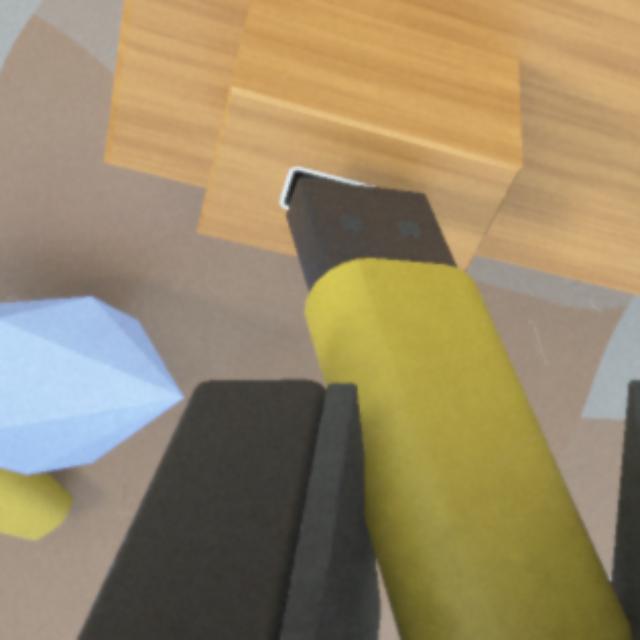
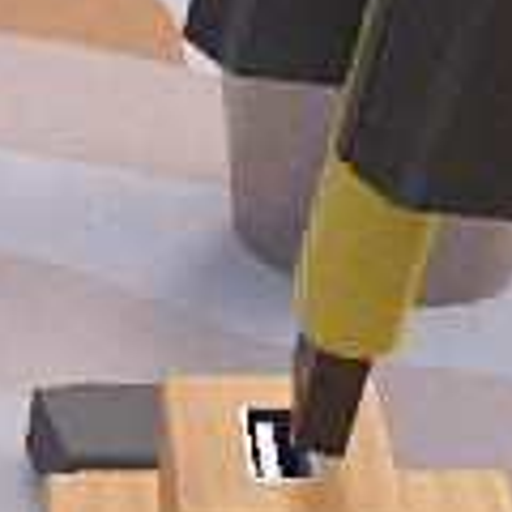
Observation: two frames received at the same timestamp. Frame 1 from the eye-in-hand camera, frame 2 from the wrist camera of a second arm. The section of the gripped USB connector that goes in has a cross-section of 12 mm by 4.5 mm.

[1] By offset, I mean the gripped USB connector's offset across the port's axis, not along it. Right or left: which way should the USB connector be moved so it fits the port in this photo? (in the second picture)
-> left
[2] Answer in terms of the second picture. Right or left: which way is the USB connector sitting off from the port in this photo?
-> right
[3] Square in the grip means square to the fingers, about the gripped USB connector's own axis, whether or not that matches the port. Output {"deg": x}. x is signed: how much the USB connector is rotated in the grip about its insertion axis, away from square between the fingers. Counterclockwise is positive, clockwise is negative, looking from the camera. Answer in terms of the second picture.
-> {"deg": -25}
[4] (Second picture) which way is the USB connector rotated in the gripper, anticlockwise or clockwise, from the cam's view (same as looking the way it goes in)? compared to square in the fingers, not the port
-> clockwise
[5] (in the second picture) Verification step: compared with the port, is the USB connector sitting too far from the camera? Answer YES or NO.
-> YES
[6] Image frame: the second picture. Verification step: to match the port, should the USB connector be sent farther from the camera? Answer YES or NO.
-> NO
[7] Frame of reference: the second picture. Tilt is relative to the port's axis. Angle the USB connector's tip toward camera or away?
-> toward
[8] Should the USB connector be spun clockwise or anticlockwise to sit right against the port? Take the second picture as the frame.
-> anticlockwise
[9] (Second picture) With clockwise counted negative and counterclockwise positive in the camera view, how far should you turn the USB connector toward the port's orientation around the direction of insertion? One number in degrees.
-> +4°
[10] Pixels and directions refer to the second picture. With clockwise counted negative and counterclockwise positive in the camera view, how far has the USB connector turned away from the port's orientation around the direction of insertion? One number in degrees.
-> -4°
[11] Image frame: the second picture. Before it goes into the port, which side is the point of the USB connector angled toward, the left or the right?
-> It's angled toward the left.
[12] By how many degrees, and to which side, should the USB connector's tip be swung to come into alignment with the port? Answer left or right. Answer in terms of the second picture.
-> 10 degrees, right
